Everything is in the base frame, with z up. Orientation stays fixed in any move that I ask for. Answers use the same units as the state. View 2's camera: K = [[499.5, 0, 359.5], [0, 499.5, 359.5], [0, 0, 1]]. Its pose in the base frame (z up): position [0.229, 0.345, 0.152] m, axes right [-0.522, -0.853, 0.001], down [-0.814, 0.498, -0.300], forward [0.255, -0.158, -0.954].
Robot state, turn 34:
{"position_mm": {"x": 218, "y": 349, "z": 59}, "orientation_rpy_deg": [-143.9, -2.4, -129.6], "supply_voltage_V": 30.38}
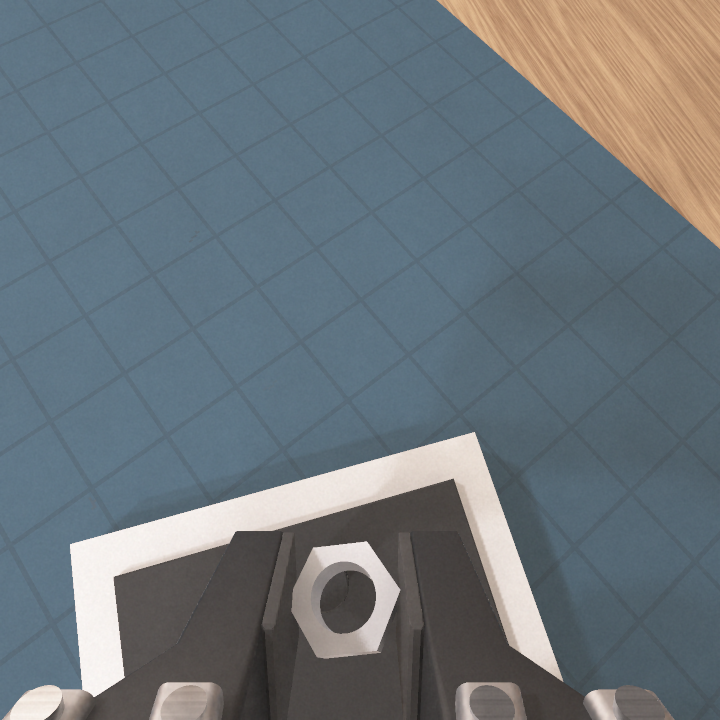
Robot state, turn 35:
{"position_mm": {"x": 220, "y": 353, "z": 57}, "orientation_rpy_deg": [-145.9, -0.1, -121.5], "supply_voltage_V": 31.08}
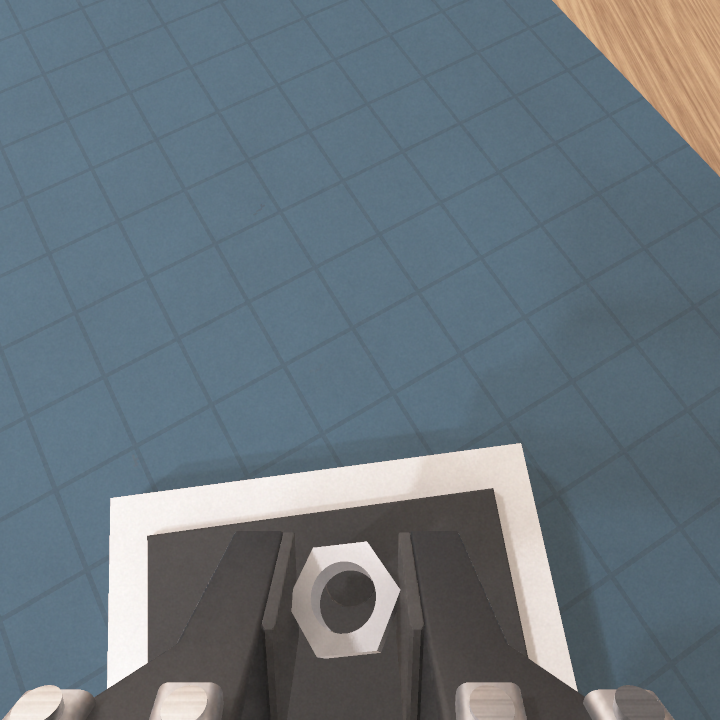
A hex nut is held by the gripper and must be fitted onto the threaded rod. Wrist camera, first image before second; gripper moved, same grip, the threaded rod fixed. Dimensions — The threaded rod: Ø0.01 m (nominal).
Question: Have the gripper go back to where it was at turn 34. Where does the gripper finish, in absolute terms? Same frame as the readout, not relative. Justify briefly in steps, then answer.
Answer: Now at {"x": 220, "y": 353, "z": 57}
Move by {"x": -2, "y": -4, "z": 2}
x: 220 - 2 = 218
y: 353 - 4 = 349
z: 57 + 2 = 59
Final answer: {"x": 218, "y": 349, "z": 59}

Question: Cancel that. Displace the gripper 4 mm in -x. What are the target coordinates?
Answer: {"x": 216, "y": 353, "z": 57}

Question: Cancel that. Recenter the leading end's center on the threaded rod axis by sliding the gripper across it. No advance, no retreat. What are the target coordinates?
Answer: {"x": 223, "y": 352, "z": 57}
